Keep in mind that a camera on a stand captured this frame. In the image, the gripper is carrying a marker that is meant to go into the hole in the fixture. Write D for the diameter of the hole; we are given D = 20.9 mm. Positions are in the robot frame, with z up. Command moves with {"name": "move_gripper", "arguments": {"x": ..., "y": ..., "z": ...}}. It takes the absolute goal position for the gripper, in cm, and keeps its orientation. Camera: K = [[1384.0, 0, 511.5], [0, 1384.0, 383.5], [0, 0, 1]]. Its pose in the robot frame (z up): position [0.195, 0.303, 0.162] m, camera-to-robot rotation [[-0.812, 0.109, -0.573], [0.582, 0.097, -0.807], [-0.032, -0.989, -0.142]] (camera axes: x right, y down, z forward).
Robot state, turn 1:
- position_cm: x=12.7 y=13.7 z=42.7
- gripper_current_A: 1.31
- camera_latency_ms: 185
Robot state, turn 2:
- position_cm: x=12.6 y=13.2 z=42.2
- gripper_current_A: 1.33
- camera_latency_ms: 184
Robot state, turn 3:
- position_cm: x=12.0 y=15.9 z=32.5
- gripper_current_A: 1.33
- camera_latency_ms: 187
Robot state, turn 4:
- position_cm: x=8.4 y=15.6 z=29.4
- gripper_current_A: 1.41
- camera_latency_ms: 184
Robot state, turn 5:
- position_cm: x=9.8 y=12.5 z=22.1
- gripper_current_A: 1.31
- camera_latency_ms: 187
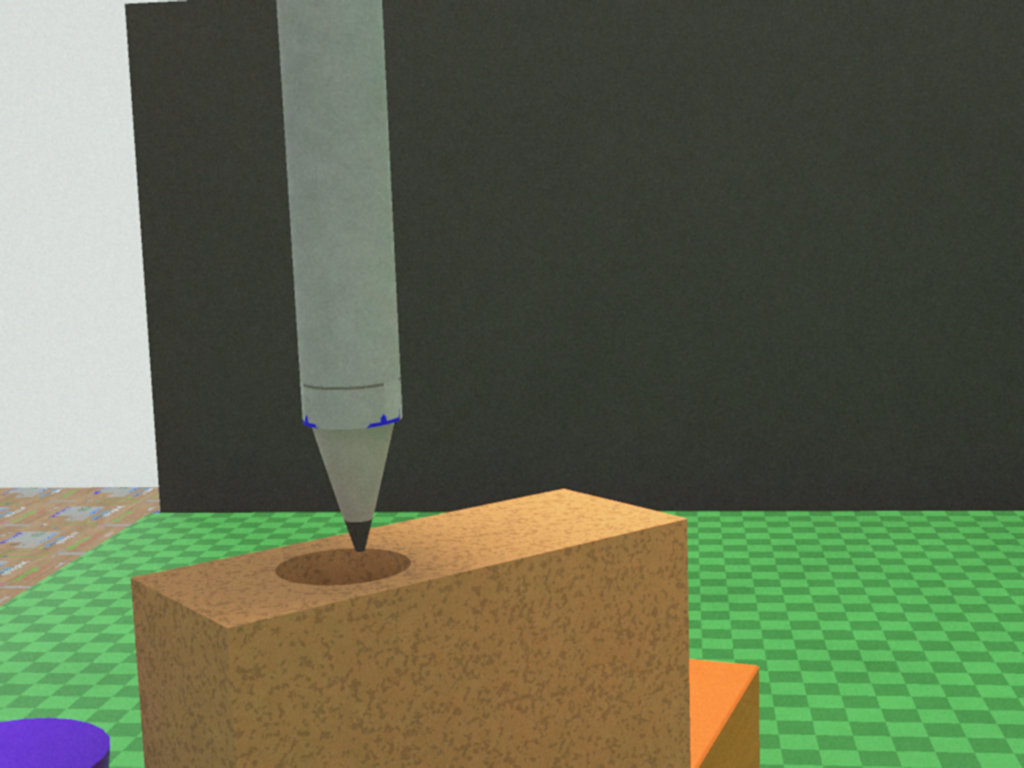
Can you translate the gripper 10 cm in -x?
{"name": "move_gripper", "arguments": {"x": -0.2, "y": 12.5, "z": 22.1}}

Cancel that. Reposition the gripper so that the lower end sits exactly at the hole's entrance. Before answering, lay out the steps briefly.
Now at x=9.8 y=12.5 z=22.1
Move by x=0.1 y=-0.4 z=-0.3
x: 9.8 + 0.1 = 9.9
y: 12.5 - 0.4 = 12.1
z: 22.1 - 0.3 = 21.8
So: {"name": "move_gripper", "arguments": {"x": 9.9, "y": 12.1, "z": 21.8}}

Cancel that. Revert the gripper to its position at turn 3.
{"name": "move_gripper", "arguments": {"x": 12.0, "y": 15.9, "z": 32.5}}
